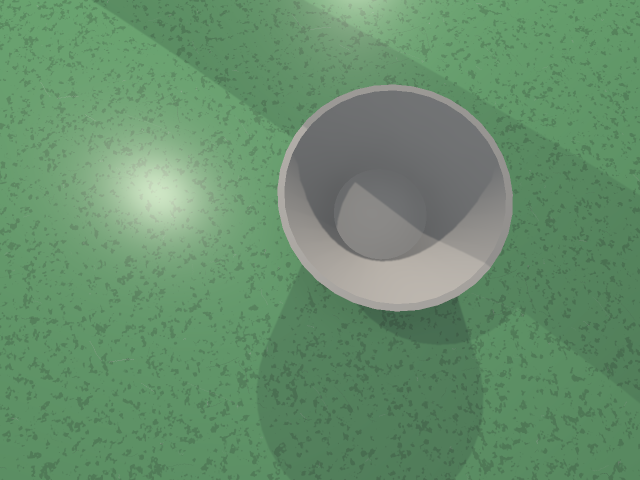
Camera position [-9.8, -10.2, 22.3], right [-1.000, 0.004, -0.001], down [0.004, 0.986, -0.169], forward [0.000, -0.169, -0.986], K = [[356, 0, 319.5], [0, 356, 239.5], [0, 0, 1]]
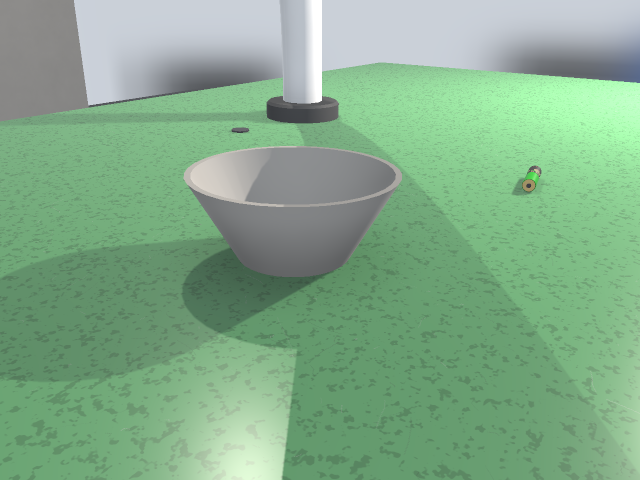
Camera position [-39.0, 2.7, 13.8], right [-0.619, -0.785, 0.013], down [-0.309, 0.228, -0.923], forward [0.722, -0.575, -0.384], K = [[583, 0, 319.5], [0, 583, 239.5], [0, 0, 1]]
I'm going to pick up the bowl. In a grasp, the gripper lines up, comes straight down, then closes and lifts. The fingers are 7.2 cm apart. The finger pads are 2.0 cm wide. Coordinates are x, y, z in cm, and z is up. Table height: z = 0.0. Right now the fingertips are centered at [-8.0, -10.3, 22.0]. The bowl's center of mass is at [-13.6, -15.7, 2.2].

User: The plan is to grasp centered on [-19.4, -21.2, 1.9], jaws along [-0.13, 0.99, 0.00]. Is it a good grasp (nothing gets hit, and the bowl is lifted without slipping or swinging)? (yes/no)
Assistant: no
